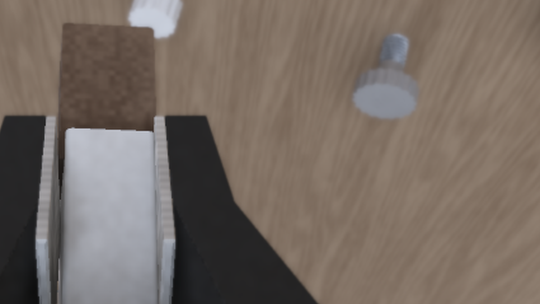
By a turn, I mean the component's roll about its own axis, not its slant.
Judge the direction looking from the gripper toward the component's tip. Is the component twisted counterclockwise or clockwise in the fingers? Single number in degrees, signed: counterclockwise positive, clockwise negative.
-5
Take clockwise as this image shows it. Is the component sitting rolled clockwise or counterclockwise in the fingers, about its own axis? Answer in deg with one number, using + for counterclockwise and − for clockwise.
-5
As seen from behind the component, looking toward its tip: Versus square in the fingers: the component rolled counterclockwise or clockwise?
Clockwise
